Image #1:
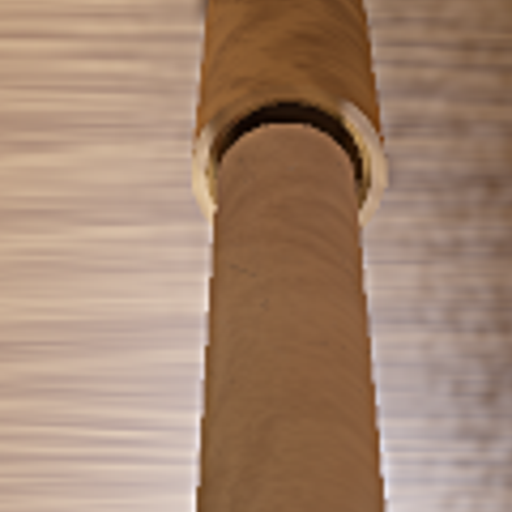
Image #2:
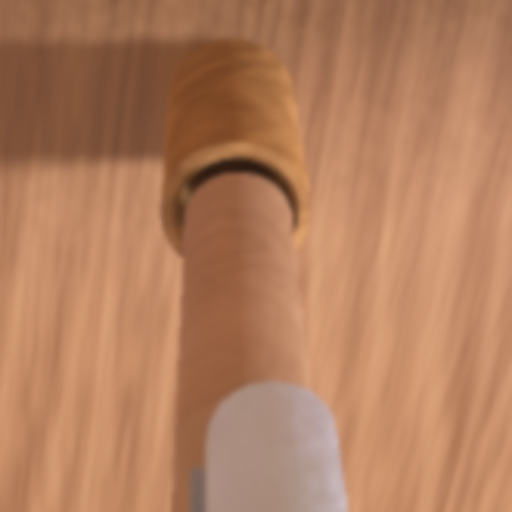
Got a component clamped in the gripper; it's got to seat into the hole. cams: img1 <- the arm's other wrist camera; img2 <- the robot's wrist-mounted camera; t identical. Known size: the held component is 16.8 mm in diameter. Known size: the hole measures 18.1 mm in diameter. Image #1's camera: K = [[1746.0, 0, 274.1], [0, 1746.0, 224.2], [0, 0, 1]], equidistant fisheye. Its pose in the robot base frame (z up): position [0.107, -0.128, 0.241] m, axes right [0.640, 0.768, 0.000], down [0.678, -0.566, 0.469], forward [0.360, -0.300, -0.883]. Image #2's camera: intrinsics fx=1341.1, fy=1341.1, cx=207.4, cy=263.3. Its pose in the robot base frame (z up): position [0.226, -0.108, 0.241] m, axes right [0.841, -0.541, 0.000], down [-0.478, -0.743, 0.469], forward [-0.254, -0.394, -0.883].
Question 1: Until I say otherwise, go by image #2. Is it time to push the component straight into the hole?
Yes. It's lined up and straight, so guide it straight in.
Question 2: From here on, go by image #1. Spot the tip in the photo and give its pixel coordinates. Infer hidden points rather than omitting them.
(285, 181)
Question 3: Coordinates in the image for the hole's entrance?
(288, 174)
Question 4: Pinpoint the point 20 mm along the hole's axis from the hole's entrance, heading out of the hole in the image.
(290, 253)
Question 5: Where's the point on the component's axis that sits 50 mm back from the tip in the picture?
(289, 410)
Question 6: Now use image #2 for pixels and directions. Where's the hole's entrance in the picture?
(235, 212)
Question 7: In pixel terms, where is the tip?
(237, 218)
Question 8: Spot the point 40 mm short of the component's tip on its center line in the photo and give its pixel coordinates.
(242, 352)
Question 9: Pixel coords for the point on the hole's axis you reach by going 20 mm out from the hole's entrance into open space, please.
(238, 272)
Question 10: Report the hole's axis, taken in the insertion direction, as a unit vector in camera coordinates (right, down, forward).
[0.00, -0.47, 0.88]
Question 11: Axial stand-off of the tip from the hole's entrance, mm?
1 mm
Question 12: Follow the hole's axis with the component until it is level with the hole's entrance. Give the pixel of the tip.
(237, 215)
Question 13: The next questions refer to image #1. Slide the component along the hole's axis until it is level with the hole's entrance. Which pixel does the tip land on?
(285, 176)
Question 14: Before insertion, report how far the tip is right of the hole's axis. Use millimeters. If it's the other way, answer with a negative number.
0
